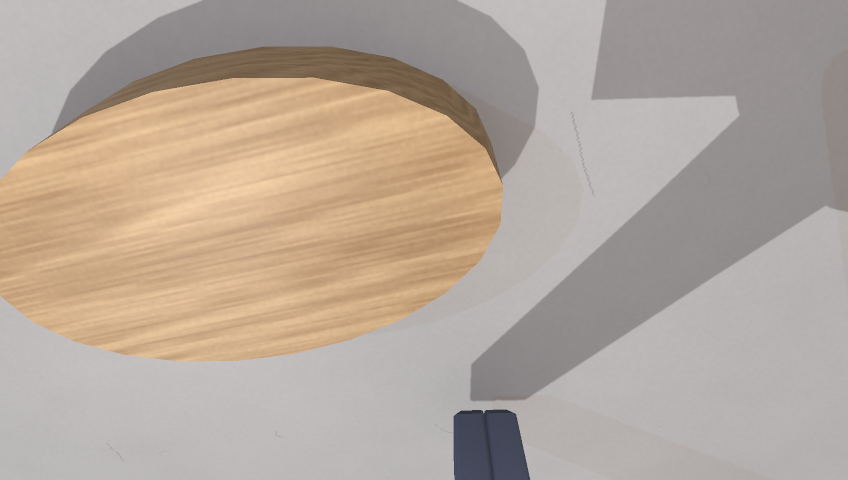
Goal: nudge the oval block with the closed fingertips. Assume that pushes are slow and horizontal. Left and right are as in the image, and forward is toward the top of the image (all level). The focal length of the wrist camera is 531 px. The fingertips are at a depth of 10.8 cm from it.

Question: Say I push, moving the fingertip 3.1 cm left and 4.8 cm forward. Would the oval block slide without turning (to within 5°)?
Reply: No.
